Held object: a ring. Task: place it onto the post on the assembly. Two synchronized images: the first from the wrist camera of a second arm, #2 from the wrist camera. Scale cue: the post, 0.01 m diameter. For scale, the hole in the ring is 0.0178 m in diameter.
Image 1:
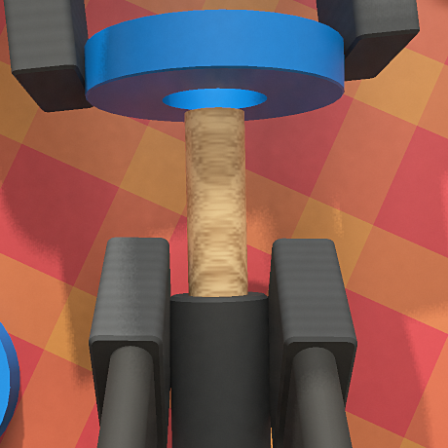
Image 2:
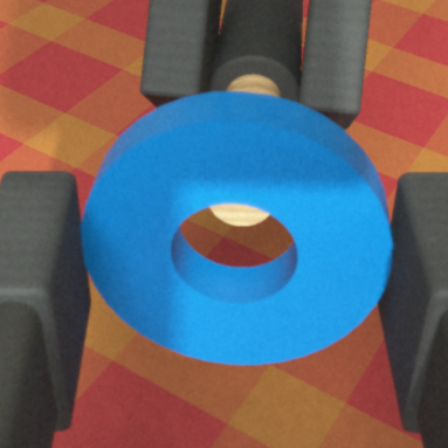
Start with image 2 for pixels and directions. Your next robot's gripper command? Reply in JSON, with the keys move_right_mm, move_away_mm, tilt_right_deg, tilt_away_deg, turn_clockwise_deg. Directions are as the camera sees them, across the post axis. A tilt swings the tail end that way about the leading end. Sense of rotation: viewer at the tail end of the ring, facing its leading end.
{"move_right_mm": 0.0, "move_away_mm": -2.2, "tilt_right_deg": 0, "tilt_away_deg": 0, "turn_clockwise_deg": 0}
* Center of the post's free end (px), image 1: [214, 113]
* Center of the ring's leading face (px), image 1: [214, 100]
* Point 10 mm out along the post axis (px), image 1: [213, 52]
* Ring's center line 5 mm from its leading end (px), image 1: [214, 70]
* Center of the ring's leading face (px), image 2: [238, 221]
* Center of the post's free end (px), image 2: [241, 198]
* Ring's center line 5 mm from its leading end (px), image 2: [235, 242]
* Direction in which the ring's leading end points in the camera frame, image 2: [0.10, -0.58, 0.81]
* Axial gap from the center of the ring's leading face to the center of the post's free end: 2.6 mm
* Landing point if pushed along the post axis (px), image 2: [239, 210]
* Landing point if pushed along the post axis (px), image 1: [214, 115]
